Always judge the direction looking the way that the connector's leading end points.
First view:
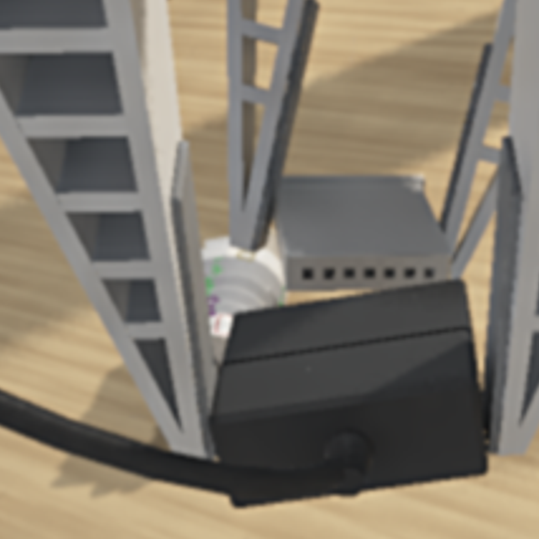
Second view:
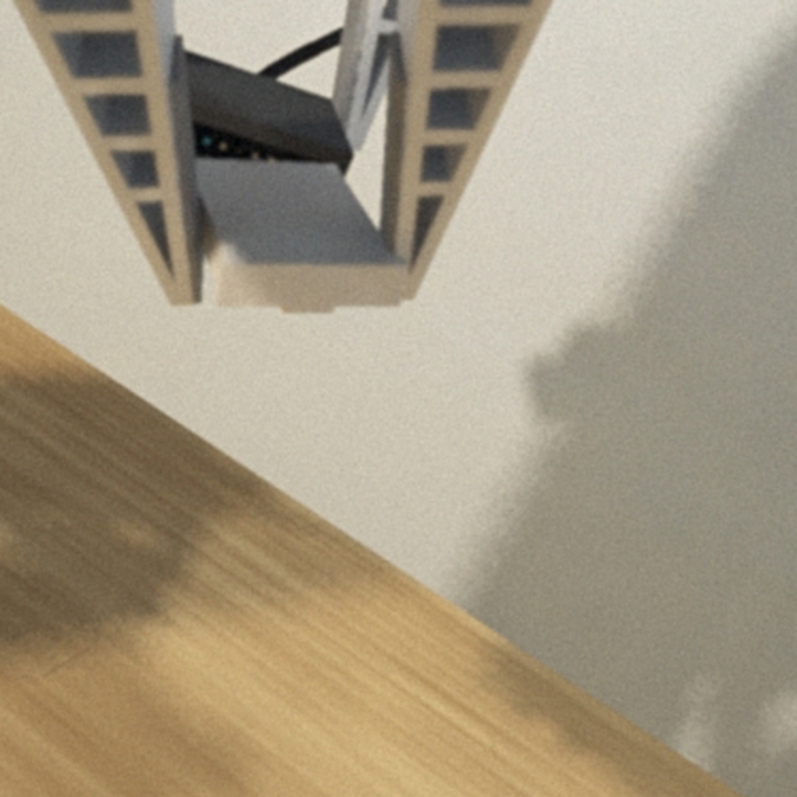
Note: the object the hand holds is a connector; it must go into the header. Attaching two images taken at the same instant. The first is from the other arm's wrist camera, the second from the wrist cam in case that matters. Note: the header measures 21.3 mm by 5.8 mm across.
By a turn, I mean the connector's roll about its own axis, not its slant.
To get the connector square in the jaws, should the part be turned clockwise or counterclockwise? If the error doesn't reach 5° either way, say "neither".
Counterclockwise
